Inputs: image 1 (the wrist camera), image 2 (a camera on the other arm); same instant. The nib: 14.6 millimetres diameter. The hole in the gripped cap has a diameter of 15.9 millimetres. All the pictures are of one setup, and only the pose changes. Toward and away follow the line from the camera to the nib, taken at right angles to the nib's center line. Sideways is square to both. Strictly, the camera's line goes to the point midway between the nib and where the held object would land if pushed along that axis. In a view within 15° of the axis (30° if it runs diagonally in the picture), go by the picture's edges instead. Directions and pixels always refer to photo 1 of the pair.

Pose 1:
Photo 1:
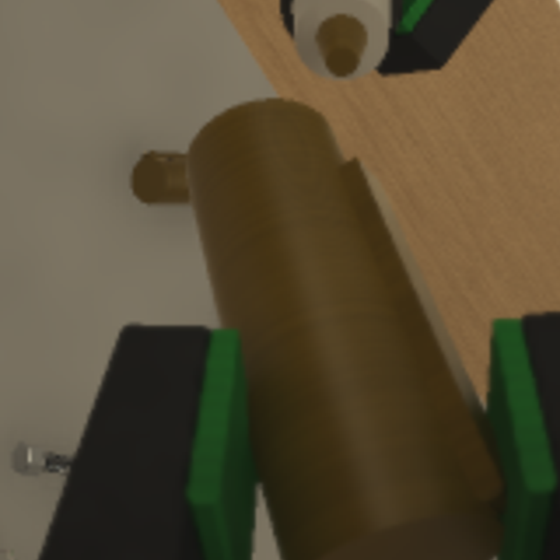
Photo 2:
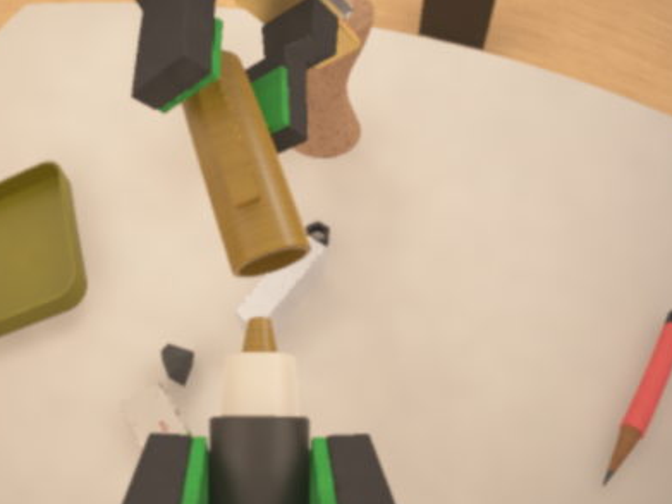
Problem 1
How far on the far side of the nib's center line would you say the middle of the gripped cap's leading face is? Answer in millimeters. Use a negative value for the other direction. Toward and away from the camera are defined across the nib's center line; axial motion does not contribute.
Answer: 6
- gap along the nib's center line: 15 mm

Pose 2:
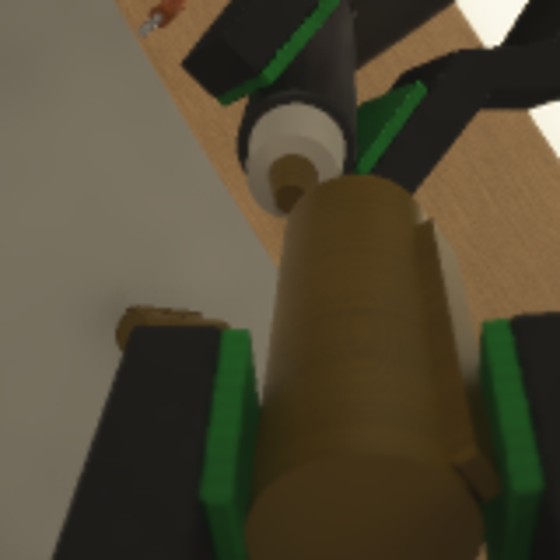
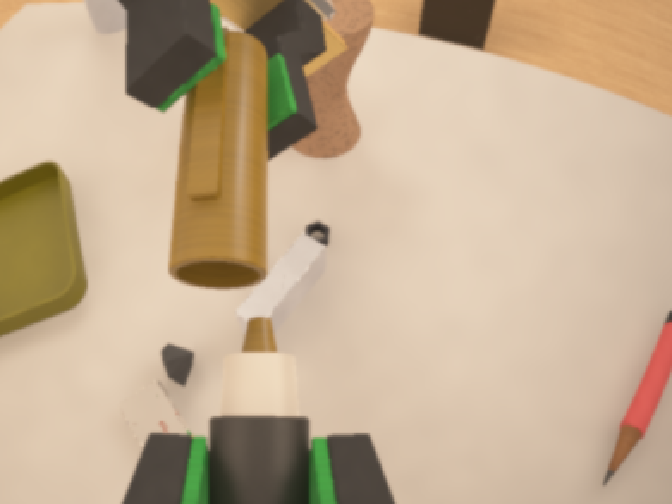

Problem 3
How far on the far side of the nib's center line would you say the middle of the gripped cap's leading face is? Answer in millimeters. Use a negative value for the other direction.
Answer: 2
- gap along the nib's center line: 7 mm

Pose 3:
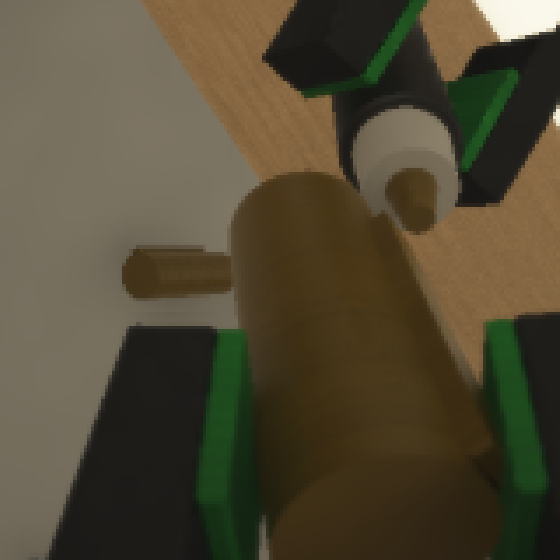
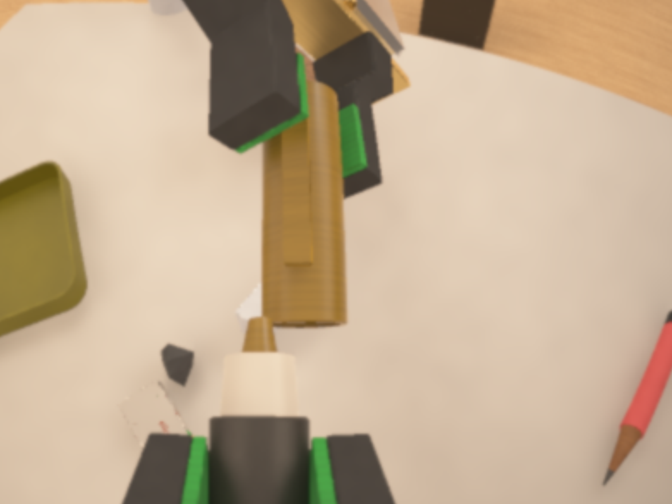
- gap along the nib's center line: 1 mm

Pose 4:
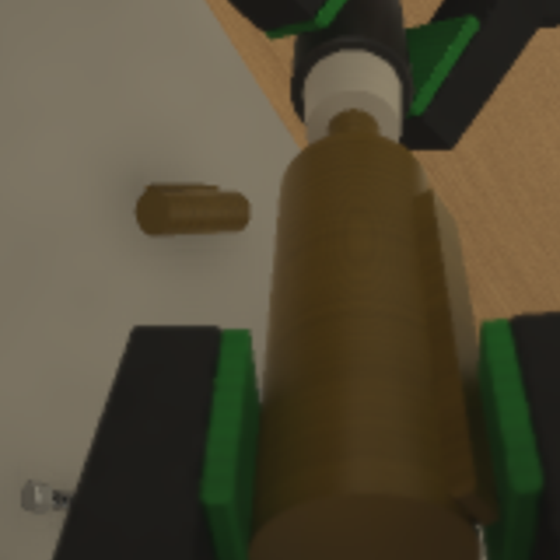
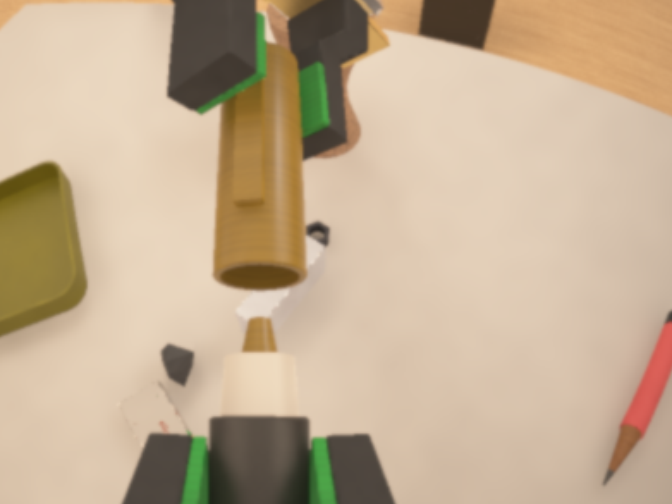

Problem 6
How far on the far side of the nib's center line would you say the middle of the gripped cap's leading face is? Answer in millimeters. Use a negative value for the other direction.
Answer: 0
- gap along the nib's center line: 8 mm

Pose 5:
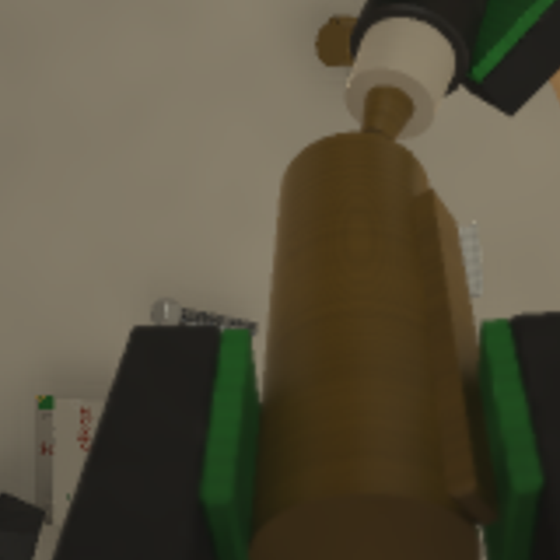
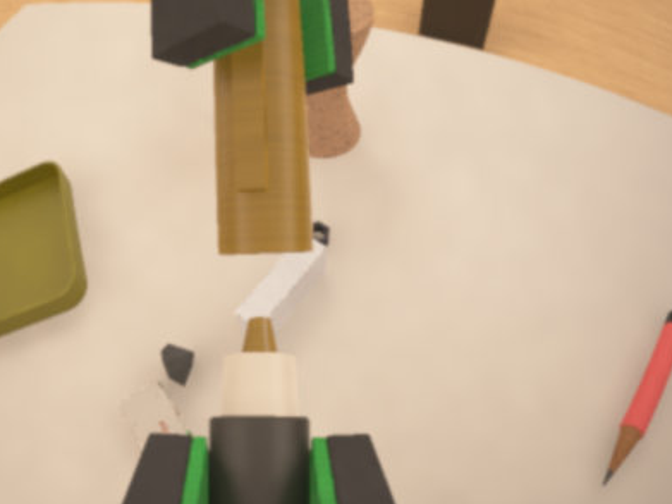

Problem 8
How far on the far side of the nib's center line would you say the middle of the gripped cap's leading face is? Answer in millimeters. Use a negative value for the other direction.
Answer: -2
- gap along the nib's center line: 13 mm

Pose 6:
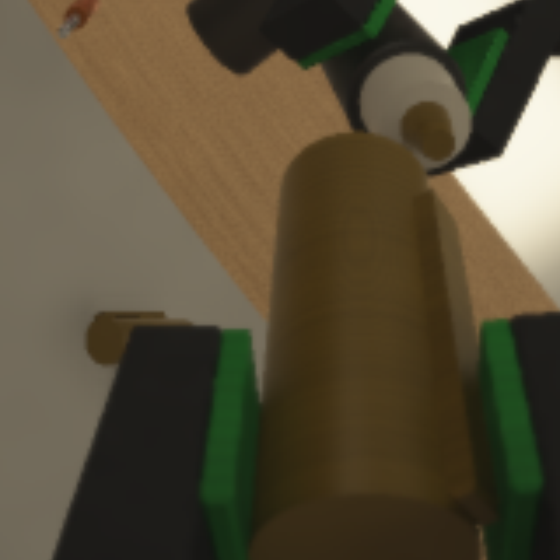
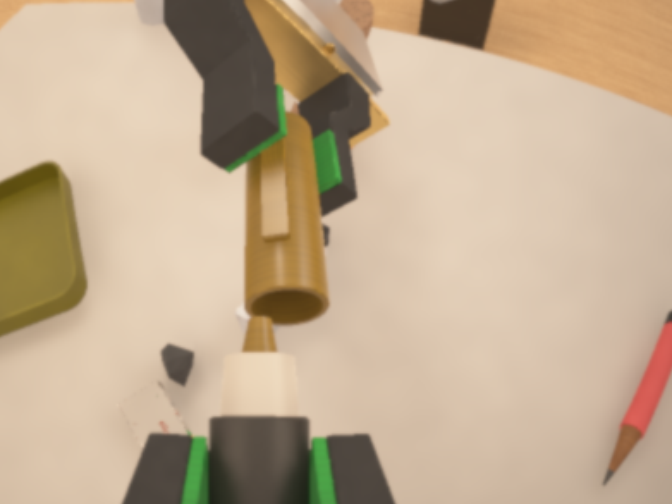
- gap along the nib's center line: 5 mm
